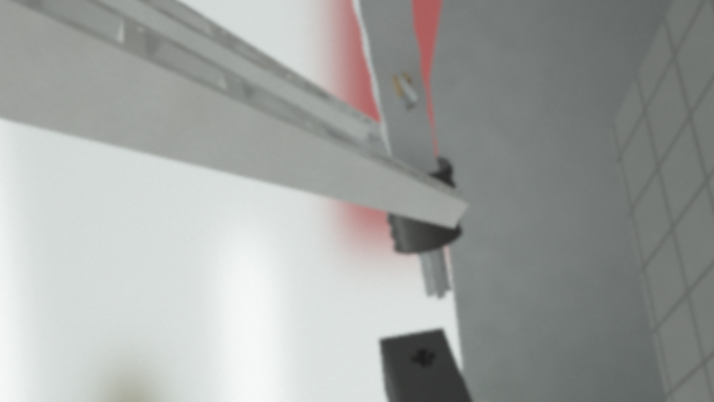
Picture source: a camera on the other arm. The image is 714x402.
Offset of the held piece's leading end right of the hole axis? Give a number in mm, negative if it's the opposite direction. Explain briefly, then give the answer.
Tip at [438, 291], hole at [424, 357]
Gap along the axis ≈ 15.9 mm
Pushed straight in, it lands at [440, 355]
Its miss has a component of 16.0 px right
Scale that way ≈ 4.9 px/mm
Offset = 16.0 / 4.9 = 3.3 mm
=> 3.3

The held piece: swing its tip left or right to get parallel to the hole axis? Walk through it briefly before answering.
Tip at [438, 291]
30 mm back along its center line: [409, 143]
If it were straight, that would be at [432, 139]
The difference has a component of 23.5 px left
At about 6.25 px/mm, that's 23.5 / 6.25 = 3.8 mm
Its back end leans asin(3.8 / 30) = 7° that way, so its tip points right
=> Left

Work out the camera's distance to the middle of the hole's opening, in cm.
15.3 cm

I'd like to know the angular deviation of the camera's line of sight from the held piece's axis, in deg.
52°

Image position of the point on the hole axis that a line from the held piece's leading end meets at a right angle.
[420, 294]
